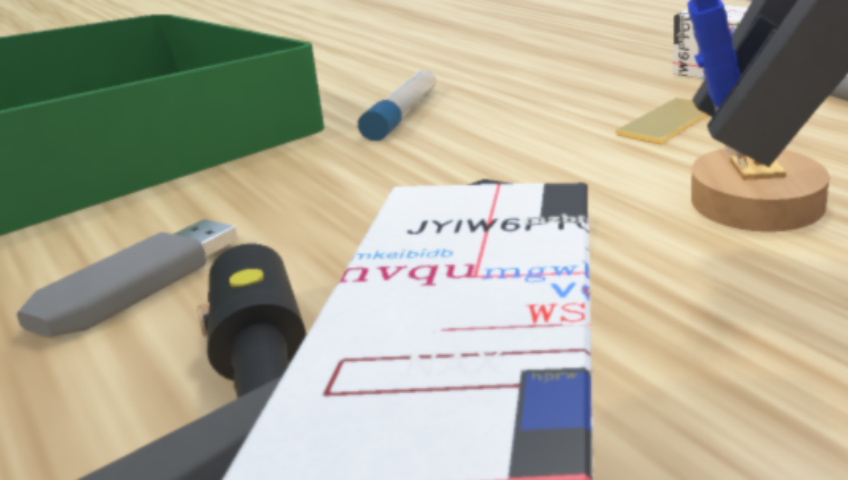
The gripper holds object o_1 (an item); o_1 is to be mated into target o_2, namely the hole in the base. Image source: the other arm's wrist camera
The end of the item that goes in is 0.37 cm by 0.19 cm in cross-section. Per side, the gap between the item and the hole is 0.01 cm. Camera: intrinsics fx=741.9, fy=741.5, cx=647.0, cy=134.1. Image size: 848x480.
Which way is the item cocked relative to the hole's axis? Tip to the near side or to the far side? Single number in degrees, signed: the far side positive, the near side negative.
+17
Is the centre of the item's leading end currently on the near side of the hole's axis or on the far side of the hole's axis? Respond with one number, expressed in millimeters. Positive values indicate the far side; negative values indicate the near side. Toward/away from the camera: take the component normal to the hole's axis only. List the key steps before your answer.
Tip at (743, 165), hole at (757, 163)
Gap along the axis ≈ 11.2 mm
Pushed straight in, it lands at (741, 202)
Its miss has a component of 40.6 px to the near side
Scale that way ≈ 1.32 px/mm
Offset = 40.6 / 1.32 = 30.8 mm
So: -30.8
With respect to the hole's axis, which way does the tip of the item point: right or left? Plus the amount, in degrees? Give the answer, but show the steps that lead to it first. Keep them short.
Tip at (743, 165)
30 mm back along its center line: (721, 74)
If it were straight, that would be at (749, 59)
The difference has a component of 25.7 px left
At about 3.91 px/mm, that's 25.7 / 3.91 = 6.6 mm
Its top leans asin(6.6 / 30) = 13° that way, so its tip points right
So: Right, 13°
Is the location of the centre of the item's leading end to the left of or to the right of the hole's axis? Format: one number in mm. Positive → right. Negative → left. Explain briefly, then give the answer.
Tip at (743, 165), hole at (757, 163)
Gap along the axis ≈ 11.2 mm
Pushed straight in, it lands at (741, 202)
Its miss has a component of 13.9 px left
Scale that way ≈ 3.37 px/mm
Offset = 13.9 / 3.37 = 4.1 mm
So: -4.1
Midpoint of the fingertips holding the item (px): (729, 132)
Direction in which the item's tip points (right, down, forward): [0.25, 0.79, 0.56]
